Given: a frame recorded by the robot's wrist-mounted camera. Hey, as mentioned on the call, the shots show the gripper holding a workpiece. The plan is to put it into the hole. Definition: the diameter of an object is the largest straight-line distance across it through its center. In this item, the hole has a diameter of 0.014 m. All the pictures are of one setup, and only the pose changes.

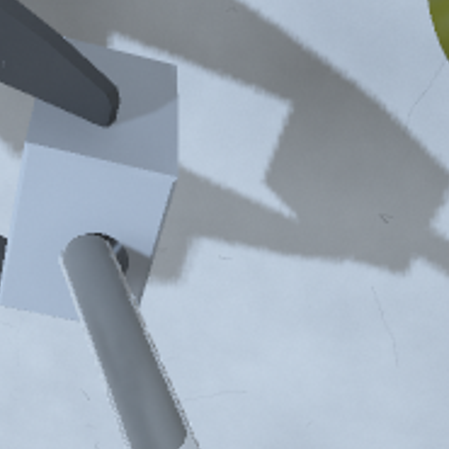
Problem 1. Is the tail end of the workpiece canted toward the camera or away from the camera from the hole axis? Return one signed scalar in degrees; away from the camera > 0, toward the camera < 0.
-3.6
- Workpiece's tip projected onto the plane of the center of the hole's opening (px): [86, 251]
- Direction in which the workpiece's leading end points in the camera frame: [-0.27, -0.63, 0.73]
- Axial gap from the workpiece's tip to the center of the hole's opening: 2 mm

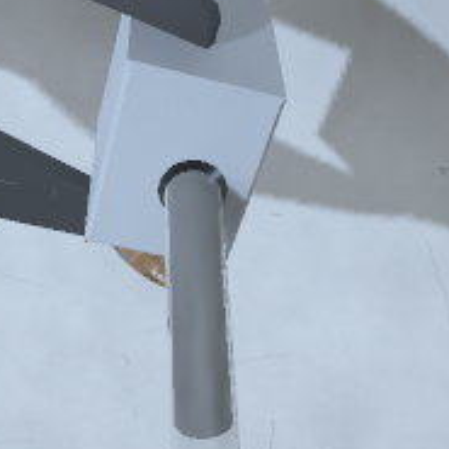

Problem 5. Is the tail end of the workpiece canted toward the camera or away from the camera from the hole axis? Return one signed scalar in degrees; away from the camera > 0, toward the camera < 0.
8.6
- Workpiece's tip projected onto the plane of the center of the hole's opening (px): [192, 188]
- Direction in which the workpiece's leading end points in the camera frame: [-0.01, -0.78, 0.62]
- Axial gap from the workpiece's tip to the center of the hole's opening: 1 mm

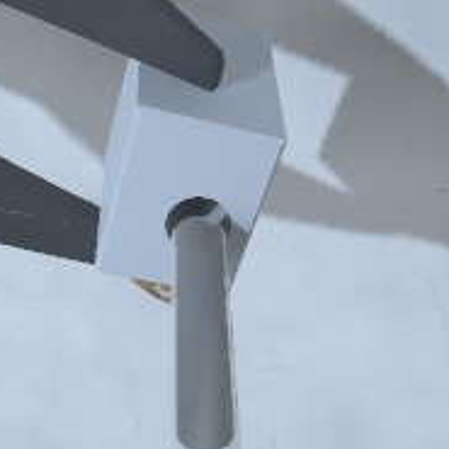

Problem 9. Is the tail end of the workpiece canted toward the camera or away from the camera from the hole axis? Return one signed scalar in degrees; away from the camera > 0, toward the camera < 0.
0.0
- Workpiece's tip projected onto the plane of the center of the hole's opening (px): [198, 225]
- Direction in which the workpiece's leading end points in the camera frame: [0.01, -0.68, 0.73]
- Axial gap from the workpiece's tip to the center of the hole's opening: 4 mm

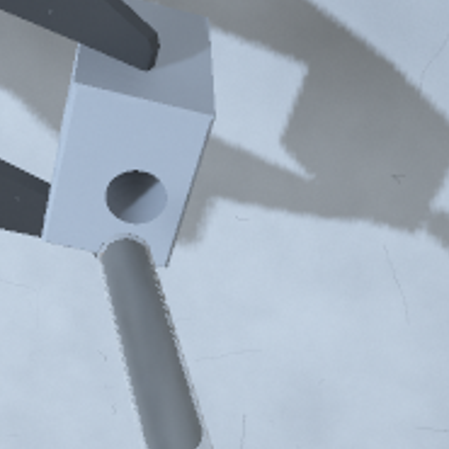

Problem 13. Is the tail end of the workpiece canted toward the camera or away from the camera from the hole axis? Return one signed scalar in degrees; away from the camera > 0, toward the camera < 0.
-3.5
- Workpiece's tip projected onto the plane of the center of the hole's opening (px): [126, 200]
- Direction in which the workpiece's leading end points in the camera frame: [-0.18, -0.63, 0.75]
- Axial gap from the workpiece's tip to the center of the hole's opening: 21 mm

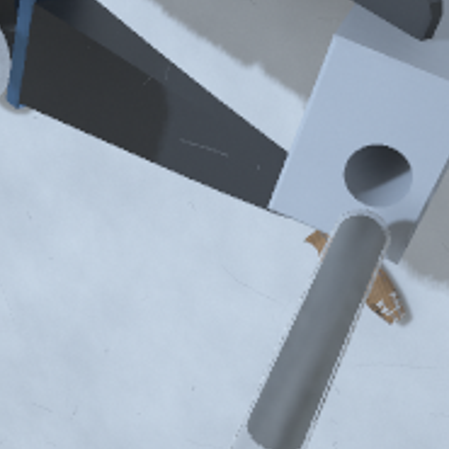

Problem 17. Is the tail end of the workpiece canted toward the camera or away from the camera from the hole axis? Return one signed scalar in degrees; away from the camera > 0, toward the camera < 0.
7.1
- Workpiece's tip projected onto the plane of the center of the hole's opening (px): [374, 205]
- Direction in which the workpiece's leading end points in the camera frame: [0.39, -0.67, 0.63]
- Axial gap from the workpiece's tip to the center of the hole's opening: 11 mm

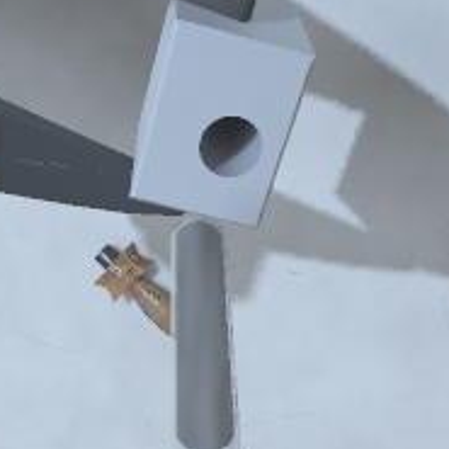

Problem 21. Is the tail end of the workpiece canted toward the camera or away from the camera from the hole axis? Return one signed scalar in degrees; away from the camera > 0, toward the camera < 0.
9.4
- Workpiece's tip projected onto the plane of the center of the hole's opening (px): [197, 195]
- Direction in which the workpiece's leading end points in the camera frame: [0.01, -0.68, 0.73]
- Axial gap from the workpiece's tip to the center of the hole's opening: 22 mm

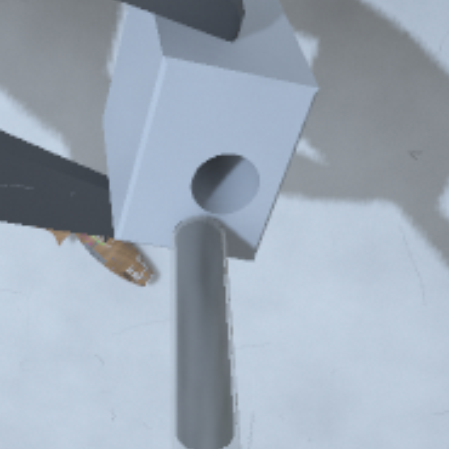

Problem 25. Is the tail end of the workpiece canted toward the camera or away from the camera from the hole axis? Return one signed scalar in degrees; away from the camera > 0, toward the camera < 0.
-1.7
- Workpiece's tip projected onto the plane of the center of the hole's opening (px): [198, 234]
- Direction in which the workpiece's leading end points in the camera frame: [0.01, -0.68, 0.73]
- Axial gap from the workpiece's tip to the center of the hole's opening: 1 mm

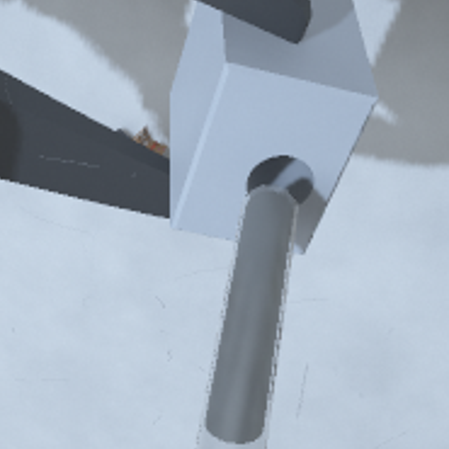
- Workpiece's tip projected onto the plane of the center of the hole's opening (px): [267, 183]
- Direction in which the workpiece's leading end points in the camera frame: [0.18, -0.75, 0.64]
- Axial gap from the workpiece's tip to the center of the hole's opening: 7 mm
